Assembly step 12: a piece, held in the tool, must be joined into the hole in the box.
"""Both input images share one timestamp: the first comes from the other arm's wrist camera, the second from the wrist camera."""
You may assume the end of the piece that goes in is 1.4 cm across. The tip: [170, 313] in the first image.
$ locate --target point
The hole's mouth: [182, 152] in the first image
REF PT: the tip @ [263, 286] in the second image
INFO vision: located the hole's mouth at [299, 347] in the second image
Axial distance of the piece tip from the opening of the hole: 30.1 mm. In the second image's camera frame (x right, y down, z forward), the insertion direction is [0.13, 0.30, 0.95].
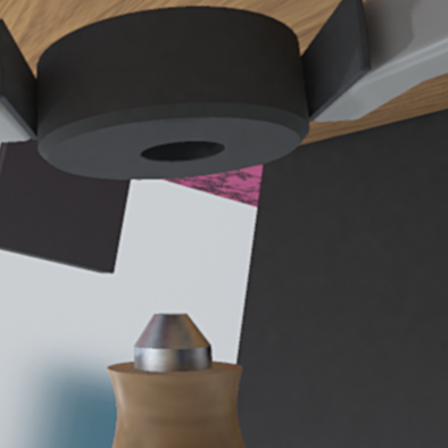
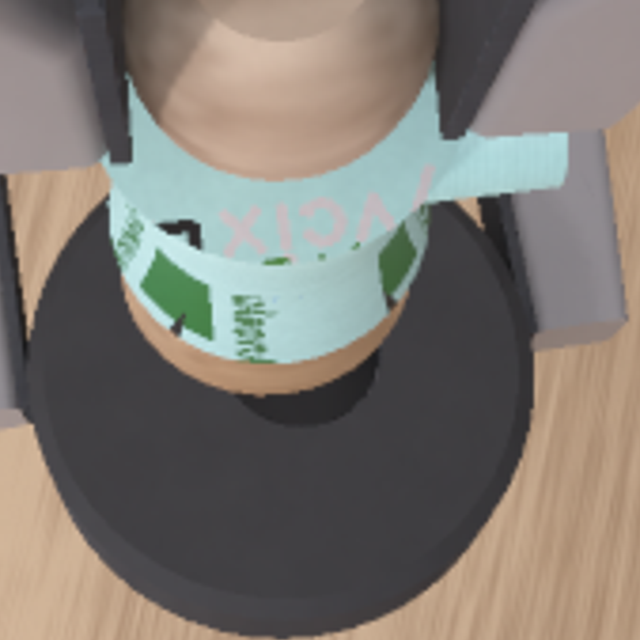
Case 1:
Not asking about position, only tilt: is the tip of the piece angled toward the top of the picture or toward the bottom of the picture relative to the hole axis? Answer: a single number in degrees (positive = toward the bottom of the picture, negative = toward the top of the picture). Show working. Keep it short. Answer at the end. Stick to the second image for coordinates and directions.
Tip at [263, 286]
50 mm back along its center line: [273, 97]
If it were straight, that would be at [274, 72]
The difference has a component of 24.8 px toward the bottom of the picture
At about 14.46 px/mm, that's 24.8 / 14.46 = 1.7 mm
Its back end leans asin(1.7 / 50) = 2° that way, so its tip points toward the top of the picture
Answer: -2

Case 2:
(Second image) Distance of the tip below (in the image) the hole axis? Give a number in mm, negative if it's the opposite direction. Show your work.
Tip at [263, 286], hole at [299, 347]
Gap along the axis ≈ 30.1 mm
Pushed straight in, it lands at [259, 368]
Its miss has a component of 19.5 px toward the bottom of the picture
Scale that way ≈ 9.61 px/mm
Offset = 19.5 / 9.61 = 2.0 mm
Answer: 2.0
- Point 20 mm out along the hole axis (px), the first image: [190, 257]
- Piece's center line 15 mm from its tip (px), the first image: [175, 399]
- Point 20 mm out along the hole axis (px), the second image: [306, 293]
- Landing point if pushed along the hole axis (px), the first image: [159, 155]

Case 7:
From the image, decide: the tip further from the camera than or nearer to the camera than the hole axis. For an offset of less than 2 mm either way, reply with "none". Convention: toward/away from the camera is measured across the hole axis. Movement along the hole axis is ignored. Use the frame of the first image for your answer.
none

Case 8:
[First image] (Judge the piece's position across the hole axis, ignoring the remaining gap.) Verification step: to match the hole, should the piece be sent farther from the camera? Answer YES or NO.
NO

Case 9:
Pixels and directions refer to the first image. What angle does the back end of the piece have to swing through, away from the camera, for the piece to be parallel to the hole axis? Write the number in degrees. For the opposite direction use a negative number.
-2
